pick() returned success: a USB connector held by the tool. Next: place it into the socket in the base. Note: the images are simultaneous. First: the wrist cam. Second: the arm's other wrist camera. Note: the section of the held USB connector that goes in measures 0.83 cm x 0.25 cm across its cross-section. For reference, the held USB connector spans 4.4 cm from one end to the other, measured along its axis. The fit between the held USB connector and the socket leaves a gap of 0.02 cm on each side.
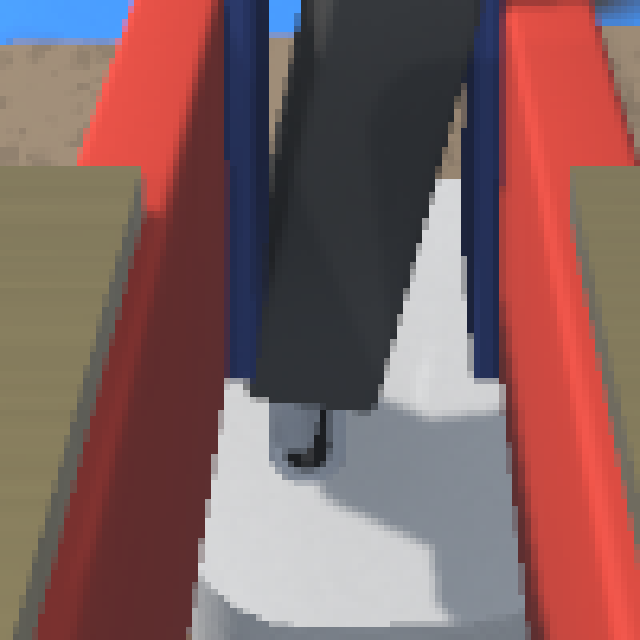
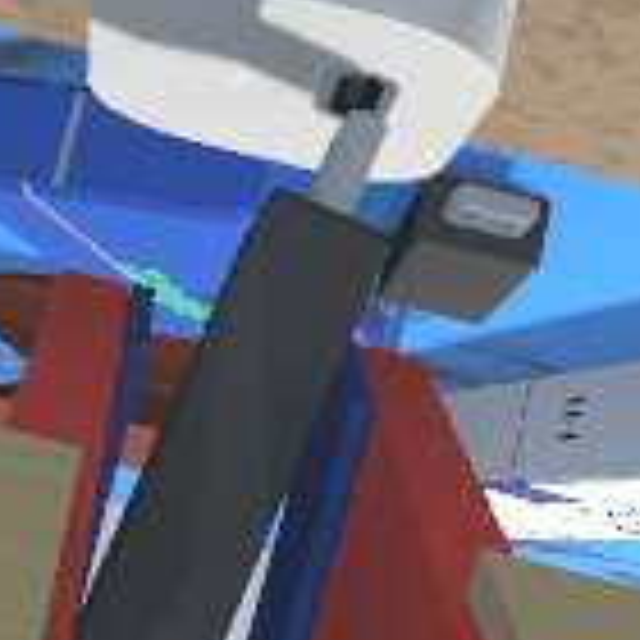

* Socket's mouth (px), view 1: [307, 408]
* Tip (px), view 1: [294, 395]
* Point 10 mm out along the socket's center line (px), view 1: [303, 299]
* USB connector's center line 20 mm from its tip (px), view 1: [348, 164]
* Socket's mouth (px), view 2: [355, 97]
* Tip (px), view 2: [361, 129]
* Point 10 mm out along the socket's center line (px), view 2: [320, 250]
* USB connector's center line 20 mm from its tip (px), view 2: [232, 428]
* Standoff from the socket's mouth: 2.2 mm
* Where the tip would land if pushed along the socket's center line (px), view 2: [368, 96]
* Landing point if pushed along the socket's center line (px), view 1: [295, 418]
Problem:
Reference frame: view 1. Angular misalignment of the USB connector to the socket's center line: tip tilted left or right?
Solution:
Left
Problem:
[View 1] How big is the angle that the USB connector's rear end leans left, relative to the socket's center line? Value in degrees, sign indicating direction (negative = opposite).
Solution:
-10
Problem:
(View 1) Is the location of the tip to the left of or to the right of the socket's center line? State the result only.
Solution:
Left
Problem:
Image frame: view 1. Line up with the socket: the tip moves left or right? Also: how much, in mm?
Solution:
0.7 mm right
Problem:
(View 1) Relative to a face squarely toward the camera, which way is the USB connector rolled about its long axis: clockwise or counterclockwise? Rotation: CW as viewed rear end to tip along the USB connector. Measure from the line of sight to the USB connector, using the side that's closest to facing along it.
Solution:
Counterclockwise
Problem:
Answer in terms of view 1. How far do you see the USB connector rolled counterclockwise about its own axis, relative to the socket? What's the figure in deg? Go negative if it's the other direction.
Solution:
-2
